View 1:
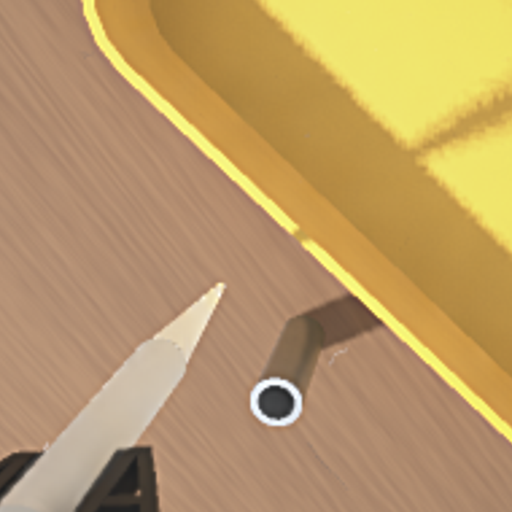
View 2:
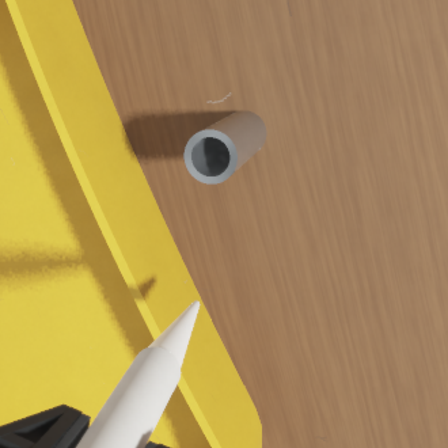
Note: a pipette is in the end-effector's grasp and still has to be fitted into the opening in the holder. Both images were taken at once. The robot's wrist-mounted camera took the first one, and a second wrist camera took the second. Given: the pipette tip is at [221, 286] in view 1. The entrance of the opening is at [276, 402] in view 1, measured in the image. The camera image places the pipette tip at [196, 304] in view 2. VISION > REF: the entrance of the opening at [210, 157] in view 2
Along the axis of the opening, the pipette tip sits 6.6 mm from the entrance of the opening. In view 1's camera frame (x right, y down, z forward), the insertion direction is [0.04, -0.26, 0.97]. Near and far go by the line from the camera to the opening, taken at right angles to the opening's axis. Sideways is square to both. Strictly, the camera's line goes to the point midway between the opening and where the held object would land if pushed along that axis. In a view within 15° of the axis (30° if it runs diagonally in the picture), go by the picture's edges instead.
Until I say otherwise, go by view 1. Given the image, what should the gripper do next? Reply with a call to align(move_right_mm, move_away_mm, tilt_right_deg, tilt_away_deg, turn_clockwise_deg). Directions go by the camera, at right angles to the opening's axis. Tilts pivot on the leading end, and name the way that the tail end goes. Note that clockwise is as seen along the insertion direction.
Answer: align(24.1, 23.6, 1, -2, 0)
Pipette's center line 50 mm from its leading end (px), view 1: [130, 400]
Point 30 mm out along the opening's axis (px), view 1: [247, 474]
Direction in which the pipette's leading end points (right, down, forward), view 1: [0.07, -0.28, 0.96]
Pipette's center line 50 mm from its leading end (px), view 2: [138, 400]
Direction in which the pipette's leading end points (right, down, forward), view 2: [-0.05, -0.22, 0.97]
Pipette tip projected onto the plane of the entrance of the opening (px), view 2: [203, 294]
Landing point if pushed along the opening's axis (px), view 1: [229, 276]
